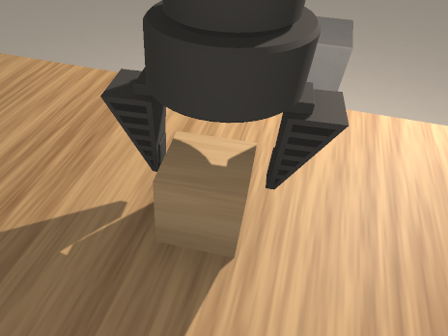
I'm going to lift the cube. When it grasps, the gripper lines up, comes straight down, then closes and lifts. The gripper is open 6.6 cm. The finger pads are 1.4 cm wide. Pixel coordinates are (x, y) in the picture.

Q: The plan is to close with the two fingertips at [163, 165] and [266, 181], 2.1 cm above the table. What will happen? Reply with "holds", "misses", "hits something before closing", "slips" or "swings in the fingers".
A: holds
